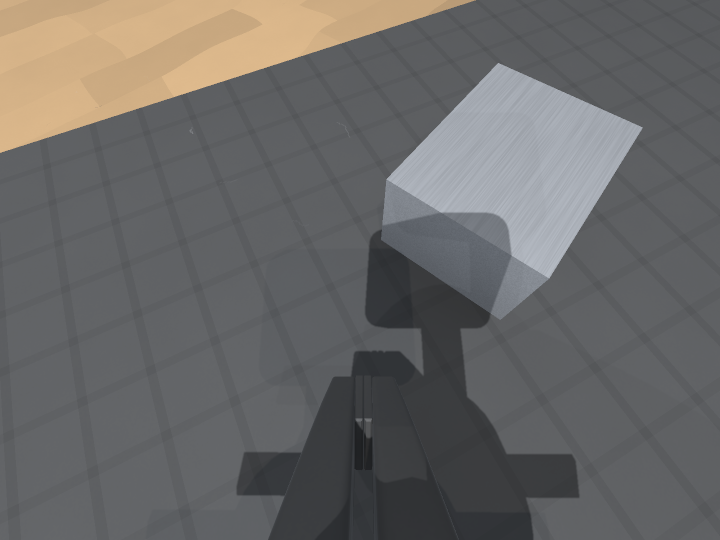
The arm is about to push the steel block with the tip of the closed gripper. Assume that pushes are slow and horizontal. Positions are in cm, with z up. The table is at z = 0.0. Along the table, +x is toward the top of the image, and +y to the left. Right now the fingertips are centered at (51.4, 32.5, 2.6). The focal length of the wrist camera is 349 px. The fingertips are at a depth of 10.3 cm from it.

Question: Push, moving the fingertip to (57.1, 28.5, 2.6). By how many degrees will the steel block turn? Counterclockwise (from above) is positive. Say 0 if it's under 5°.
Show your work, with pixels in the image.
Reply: The push goes from (363, 397) to (472, 233).
In the image, it goes mostly up.
The center of mass is at (499, 189). Projected to the push's height, it's at (504, 179).
The push's line passes through the center of mass.
Pushing up, through the center of mass, slides it with almost no turn.
Answer: 0

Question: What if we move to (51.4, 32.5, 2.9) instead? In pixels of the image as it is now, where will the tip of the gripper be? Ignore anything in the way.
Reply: (363, 396)

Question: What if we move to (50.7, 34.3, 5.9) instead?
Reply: (272, 421)

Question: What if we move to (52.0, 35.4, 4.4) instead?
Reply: (250, 367)

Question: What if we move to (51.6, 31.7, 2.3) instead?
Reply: (390, 393)

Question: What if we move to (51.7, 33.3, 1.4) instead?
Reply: (339, 393)

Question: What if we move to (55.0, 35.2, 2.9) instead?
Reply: (281, 284)
